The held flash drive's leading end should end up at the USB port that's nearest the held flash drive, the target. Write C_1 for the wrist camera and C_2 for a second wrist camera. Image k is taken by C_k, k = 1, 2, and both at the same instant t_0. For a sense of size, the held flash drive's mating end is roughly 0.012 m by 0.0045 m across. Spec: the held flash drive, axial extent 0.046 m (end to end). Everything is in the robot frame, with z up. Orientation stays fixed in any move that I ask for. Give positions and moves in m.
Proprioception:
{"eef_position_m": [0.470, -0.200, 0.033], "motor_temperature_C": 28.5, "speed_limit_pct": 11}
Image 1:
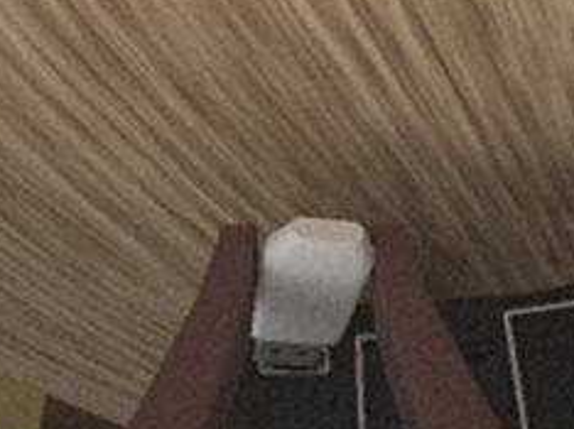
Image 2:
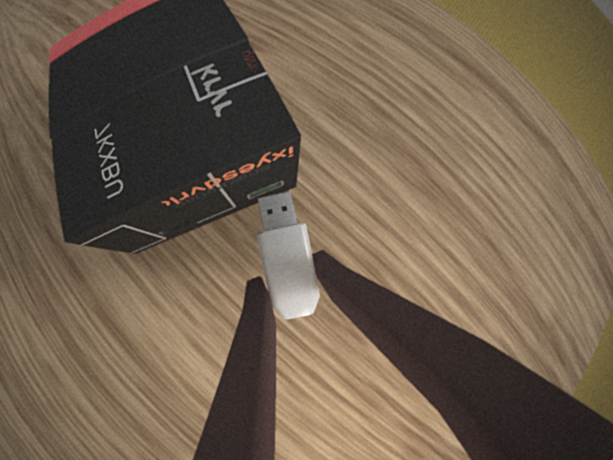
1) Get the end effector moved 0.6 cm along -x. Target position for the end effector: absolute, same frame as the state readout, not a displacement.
[0.464, -0.200, 0.033]
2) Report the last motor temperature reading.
28.5 C
